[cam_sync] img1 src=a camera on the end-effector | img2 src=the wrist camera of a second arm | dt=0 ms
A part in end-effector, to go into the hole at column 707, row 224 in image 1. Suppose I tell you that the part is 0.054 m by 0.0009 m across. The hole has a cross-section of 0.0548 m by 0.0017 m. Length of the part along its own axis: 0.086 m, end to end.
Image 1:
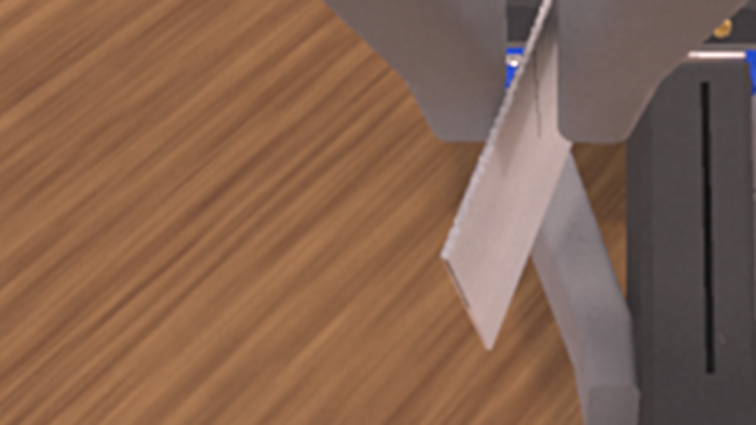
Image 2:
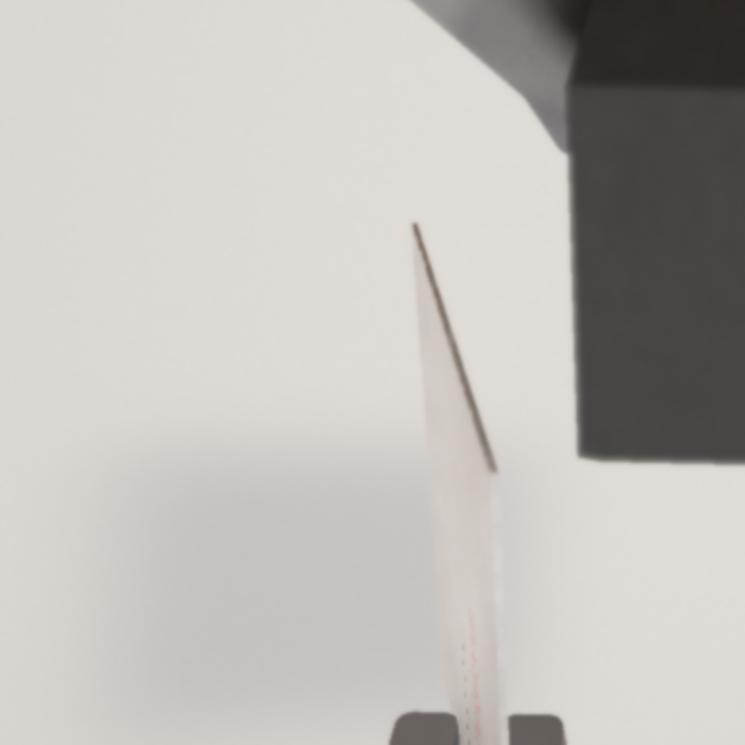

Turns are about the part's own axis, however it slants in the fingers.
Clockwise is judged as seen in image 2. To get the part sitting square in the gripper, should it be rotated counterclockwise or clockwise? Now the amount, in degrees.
clockwise, 20°
